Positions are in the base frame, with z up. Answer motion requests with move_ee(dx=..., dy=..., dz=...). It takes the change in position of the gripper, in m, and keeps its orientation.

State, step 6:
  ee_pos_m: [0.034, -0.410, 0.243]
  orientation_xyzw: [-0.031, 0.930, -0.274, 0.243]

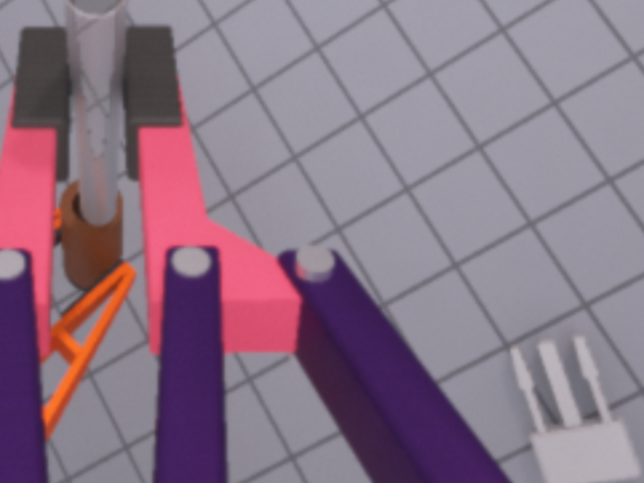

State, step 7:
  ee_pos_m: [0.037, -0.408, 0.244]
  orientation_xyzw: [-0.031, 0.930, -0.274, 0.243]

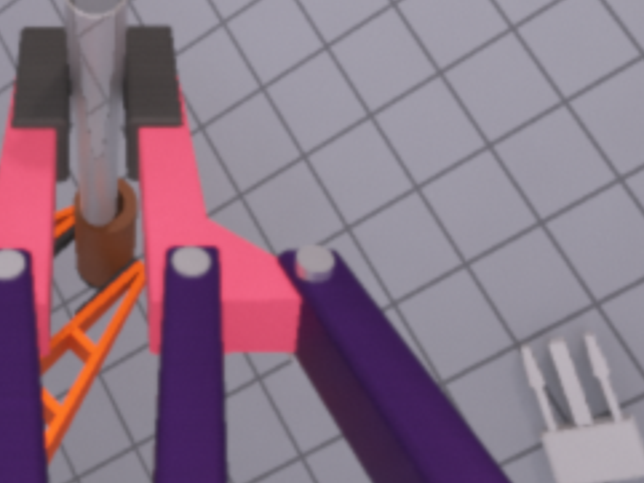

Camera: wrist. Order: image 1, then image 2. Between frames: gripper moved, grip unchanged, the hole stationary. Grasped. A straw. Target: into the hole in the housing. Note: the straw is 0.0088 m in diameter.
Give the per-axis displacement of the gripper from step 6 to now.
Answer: [0.003, 0.002, 0.001]
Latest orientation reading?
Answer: [-0.031, 0.930, -0.274, 0.243]
